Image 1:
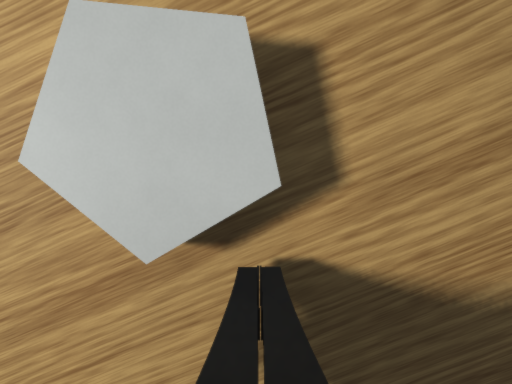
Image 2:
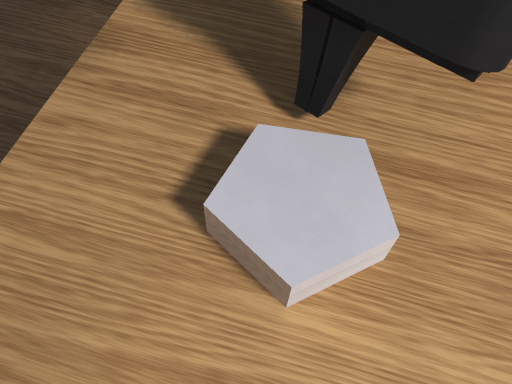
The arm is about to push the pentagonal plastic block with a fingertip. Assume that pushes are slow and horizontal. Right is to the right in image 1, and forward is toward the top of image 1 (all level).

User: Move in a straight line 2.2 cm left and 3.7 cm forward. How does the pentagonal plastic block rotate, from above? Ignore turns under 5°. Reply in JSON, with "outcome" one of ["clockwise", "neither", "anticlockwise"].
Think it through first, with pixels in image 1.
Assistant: The push goes from (259, 279) to (199, 182).
In image 1, it goes mostly up.
The center of mass is at (163, 131).
The push's line passes through the center of mass.
Pushing up, through the center of mass, slides it with almost no turn.
Answer: {"outcome": "neither"}
